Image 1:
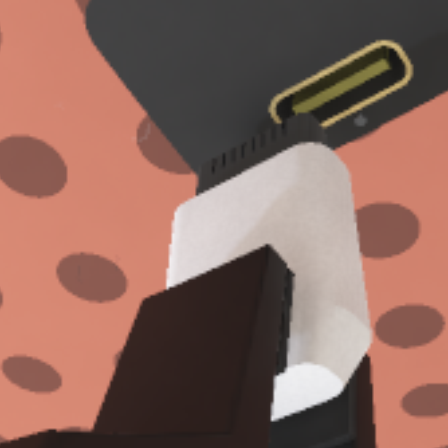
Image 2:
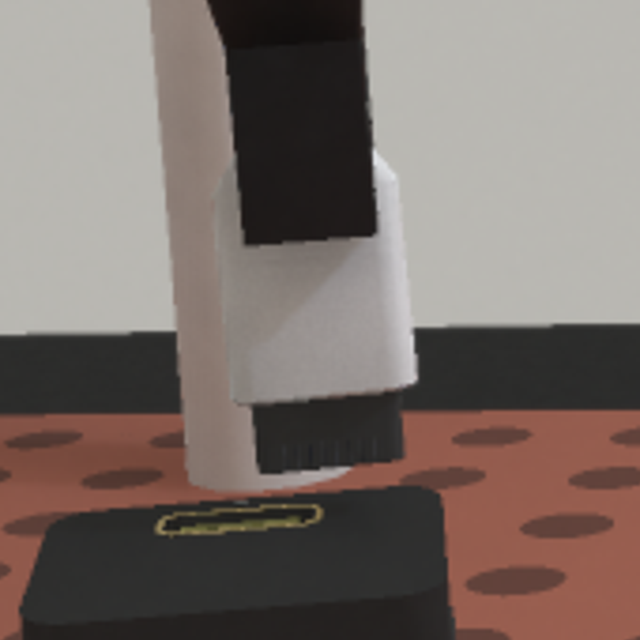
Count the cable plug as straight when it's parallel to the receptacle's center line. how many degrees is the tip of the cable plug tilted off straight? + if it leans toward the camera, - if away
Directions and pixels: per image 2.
+8°
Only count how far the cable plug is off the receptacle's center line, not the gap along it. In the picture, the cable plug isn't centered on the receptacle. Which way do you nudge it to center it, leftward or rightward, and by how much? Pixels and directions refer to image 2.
Leftward, 14 mm
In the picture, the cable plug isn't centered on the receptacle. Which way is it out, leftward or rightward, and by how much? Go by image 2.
Rightward, 14 mm
